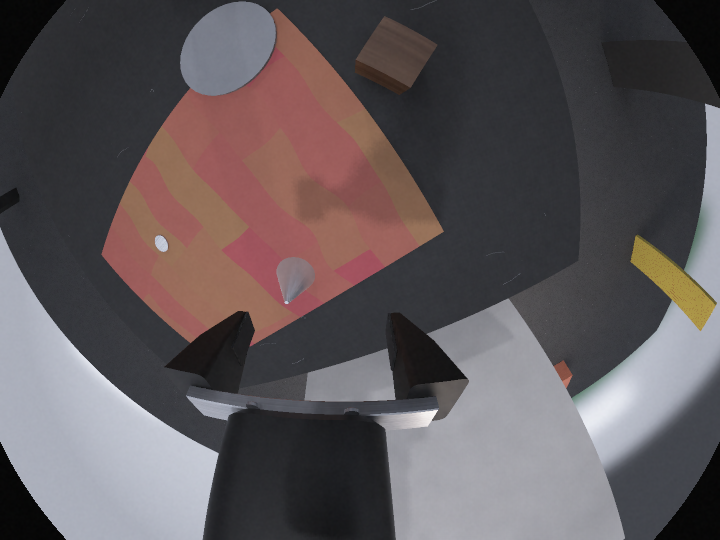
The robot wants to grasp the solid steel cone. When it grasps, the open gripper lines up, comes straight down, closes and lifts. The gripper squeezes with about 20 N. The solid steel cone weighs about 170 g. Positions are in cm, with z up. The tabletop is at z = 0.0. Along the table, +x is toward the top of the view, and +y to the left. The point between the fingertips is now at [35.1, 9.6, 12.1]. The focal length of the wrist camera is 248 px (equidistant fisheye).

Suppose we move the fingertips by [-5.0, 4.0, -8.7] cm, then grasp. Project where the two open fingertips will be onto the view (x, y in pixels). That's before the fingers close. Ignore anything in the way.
[254, 294] and [326, 295]

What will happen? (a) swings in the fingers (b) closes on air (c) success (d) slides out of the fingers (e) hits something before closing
c

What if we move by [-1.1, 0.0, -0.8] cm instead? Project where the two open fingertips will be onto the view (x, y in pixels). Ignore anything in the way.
[261, 324] and [383, 326]

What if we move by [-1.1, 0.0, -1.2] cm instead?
[262, 321] and [382, 322]

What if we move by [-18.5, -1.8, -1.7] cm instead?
[323, 426] and [387, 425]

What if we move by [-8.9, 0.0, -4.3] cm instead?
[294, 359] and [373, 360]

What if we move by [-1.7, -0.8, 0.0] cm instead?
[273, 343] and [397, 344]

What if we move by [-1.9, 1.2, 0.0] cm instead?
[243, 344] and [362, 348]

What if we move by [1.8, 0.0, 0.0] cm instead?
[242, 293] and [388, 294]

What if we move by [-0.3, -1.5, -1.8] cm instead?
[285, 303] and [407, 303]
